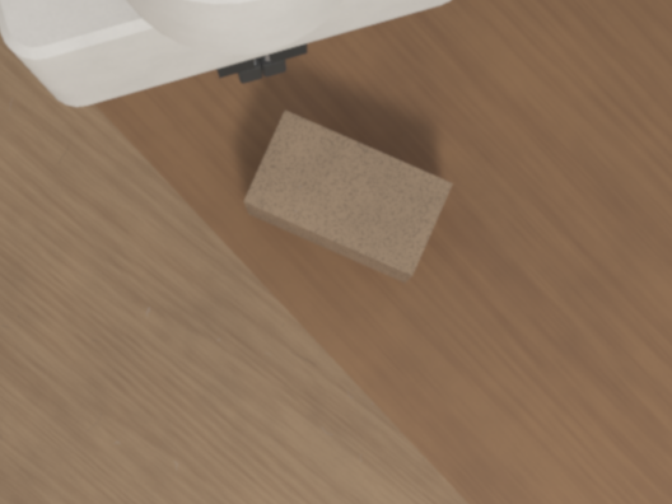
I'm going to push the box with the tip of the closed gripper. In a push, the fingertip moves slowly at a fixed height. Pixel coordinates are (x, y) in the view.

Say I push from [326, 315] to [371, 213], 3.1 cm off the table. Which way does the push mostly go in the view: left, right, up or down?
up

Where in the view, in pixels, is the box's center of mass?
[347, 199]

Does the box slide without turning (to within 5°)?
No
